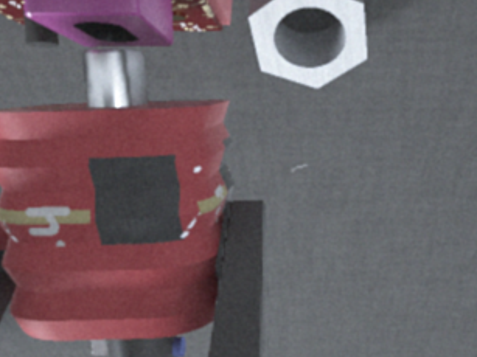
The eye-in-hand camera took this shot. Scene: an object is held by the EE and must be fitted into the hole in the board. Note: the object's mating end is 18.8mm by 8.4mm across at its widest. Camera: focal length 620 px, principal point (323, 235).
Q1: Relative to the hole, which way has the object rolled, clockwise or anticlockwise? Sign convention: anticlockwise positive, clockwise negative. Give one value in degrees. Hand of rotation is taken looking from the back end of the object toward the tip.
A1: +1
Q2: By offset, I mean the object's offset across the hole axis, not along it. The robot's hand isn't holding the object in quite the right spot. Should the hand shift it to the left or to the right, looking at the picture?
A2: It should shift it to the left.
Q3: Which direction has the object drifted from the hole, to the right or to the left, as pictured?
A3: It has drifted to the right.
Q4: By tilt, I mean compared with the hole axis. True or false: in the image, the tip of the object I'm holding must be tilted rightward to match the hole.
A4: True
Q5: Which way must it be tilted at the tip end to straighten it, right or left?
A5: right
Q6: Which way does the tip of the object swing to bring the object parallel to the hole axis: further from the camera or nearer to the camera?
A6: further
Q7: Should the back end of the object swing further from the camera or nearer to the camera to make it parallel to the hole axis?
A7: nearer
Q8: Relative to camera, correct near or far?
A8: Near
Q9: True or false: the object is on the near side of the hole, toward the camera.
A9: False
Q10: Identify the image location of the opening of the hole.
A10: (108, 32)
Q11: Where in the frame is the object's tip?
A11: (113, 51)
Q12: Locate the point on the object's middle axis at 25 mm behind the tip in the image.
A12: (127, 179)
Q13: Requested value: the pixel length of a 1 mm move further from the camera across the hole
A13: 1.0
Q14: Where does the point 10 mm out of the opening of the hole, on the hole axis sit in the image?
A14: (111, 87)
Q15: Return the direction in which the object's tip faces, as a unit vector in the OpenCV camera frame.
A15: [-0.02, -0.97, -0.25]
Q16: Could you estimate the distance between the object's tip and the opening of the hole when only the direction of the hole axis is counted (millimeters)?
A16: 2.9
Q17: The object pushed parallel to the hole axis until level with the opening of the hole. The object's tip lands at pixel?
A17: (113, 36)
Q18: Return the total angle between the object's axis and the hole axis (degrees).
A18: 7
